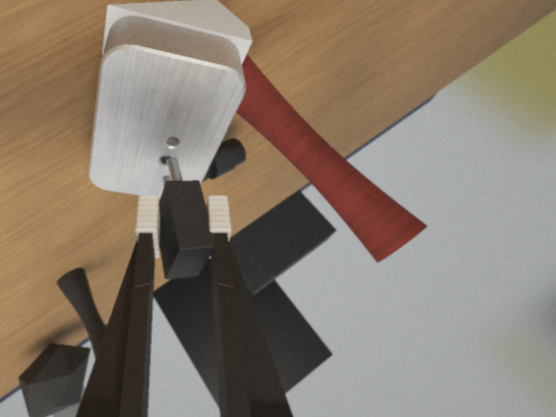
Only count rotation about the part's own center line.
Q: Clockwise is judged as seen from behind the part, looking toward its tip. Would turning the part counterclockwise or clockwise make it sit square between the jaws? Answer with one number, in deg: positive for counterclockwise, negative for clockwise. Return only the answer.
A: 13
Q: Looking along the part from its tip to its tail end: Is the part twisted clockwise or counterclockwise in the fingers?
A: Counterclockwise
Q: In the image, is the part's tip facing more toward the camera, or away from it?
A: Away
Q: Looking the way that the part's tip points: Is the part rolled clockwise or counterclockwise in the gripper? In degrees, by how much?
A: 13° clockwise
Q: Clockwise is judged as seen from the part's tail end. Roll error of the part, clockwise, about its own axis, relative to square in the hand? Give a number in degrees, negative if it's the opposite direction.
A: 13
